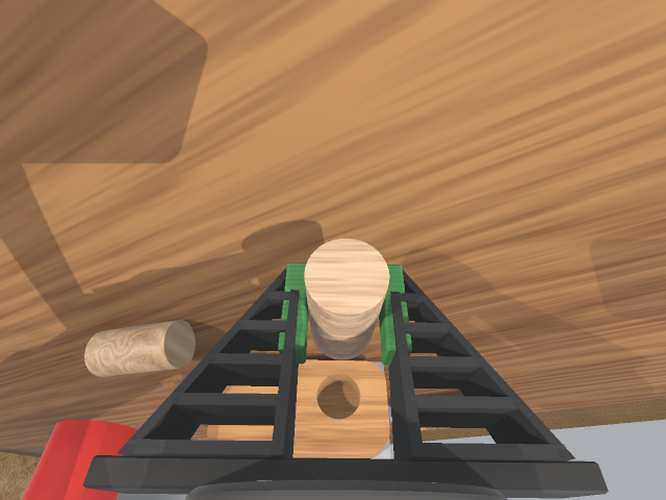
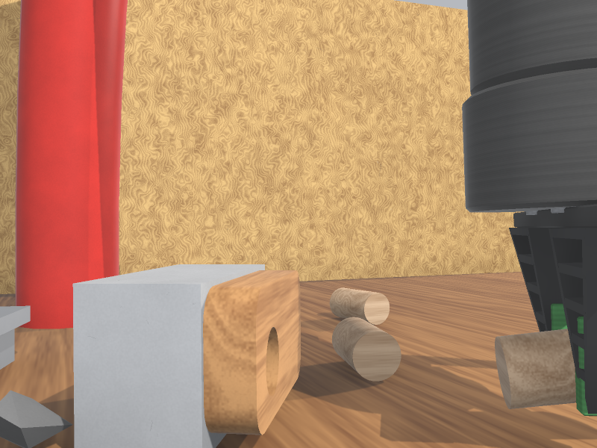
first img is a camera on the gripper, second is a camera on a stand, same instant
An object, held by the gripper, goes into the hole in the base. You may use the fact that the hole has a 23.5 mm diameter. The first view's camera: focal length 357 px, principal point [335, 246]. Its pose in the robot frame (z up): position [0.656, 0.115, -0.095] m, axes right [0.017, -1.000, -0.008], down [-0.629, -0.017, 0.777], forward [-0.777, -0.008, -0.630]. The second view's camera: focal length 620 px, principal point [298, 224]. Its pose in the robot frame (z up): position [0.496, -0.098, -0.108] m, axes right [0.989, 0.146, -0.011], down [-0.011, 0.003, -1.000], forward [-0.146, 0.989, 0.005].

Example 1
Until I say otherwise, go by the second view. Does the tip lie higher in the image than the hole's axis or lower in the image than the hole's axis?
lower
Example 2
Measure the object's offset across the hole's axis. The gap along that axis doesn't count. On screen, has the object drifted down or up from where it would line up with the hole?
Down
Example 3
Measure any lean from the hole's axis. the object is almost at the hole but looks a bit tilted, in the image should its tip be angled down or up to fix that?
its tip should be angled up.
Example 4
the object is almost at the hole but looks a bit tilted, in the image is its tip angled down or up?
its tip is angled down.
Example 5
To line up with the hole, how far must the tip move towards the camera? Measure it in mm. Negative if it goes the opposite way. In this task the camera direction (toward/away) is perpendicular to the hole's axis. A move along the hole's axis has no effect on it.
0.9
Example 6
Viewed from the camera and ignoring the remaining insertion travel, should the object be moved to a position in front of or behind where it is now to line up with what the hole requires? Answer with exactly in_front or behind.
in_front
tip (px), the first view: [341, 329]
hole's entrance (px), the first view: [338, 395]
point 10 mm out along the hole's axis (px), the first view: [339, 389]
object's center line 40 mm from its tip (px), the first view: [346, 282]
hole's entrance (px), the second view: [272, 361]
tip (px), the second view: [502, 372]
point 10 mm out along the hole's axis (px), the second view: [301, 362]
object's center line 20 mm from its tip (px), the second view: [566, 365]
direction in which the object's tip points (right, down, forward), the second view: [-0.98, 0.14, 0.14]
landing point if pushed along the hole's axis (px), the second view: [273, 367]
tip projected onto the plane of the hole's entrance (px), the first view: [337, 391]
